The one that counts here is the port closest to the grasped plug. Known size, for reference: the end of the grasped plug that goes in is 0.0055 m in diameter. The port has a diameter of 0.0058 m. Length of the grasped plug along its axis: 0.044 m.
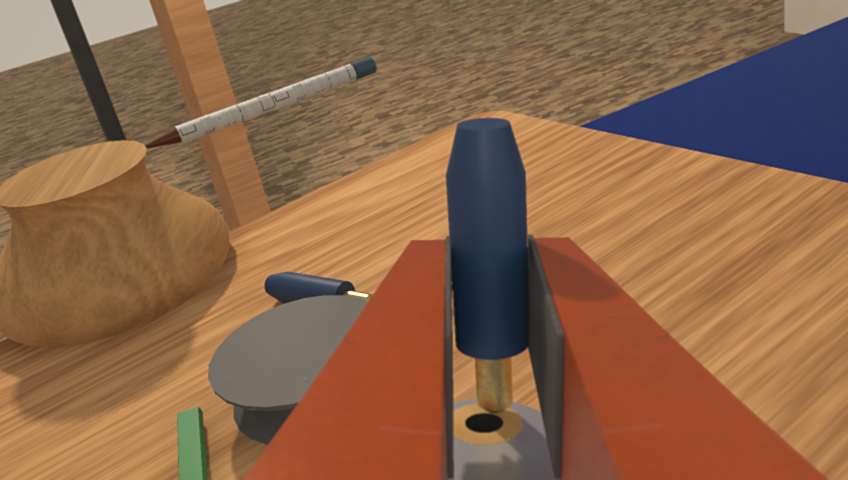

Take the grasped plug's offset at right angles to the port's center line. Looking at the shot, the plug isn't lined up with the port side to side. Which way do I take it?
Left

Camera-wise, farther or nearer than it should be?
Farther

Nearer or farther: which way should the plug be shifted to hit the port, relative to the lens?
Nearer

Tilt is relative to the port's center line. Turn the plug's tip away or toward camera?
toward

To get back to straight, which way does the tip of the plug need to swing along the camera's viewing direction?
Toward the camera

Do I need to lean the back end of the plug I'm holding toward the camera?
No.
